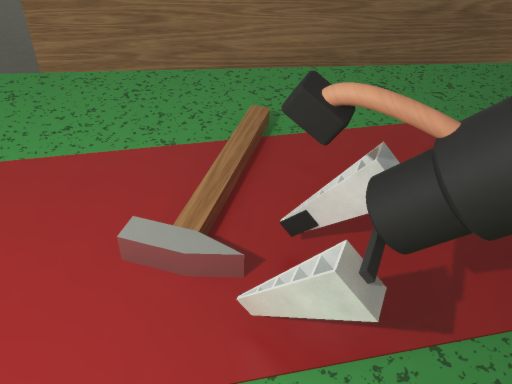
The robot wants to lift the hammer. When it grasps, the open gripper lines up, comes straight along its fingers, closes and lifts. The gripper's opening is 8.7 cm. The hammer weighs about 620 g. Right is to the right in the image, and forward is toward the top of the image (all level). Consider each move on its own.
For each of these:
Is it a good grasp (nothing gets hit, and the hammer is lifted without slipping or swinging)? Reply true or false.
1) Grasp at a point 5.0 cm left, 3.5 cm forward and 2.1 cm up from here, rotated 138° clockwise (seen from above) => false
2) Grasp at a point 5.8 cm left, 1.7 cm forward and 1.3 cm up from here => false
